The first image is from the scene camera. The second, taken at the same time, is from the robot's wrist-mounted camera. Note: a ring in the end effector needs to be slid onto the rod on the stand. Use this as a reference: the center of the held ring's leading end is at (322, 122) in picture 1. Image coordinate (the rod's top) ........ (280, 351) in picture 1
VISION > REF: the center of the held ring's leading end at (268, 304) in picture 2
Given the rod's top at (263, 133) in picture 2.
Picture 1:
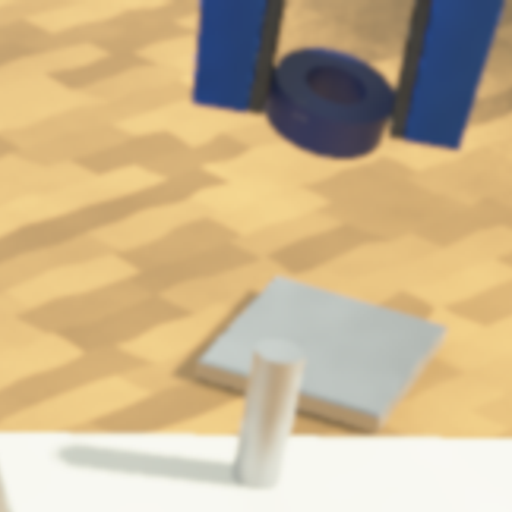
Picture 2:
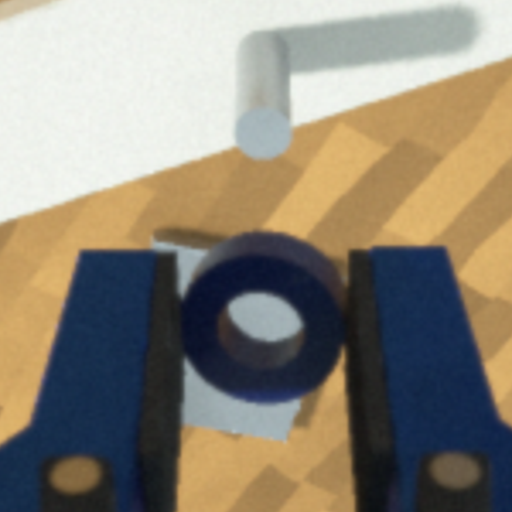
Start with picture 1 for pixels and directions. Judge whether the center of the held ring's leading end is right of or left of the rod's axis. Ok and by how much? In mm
0 mm
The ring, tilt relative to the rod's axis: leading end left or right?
Left
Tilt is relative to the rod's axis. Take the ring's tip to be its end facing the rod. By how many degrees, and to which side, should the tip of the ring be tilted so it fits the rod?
8° to the right
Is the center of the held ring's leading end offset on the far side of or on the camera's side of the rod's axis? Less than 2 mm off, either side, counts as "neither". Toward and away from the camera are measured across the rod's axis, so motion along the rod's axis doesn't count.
neither
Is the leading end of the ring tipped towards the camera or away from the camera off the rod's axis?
Away
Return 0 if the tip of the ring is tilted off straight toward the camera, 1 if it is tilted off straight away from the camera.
1
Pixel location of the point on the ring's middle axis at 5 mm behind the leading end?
(331, 97)
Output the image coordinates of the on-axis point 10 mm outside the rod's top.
(290, 301)
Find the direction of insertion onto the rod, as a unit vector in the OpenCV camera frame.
[-0.11, 0.79, 0.60]
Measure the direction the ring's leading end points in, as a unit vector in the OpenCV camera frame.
[-0.22, 0.63, 0.75]
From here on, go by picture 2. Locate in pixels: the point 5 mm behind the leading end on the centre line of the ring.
(263, 322)
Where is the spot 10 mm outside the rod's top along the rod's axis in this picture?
(263, 168)
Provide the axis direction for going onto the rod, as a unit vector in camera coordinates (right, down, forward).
[-0.01, -0.65, 0.76]
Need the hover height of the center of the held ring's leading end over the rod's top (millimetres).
44 mm
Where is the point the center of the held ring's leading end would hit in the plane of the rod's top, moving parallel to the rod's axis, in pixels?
(265, 131)
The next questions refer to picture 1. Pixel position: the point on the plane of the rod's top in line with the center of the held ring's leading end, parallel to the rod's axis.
(277, 351)
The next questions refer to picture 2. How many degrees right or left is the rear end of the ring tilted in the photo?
8° left.
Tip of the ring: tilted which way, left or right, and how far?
8° to the right
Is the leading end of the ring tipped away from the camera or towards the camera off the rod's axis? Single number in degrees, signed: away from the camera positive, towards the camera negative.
+11
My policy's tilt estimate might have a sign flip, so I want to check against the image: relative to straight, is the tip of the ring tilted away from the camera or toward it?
The tip is tilted away from the camera.
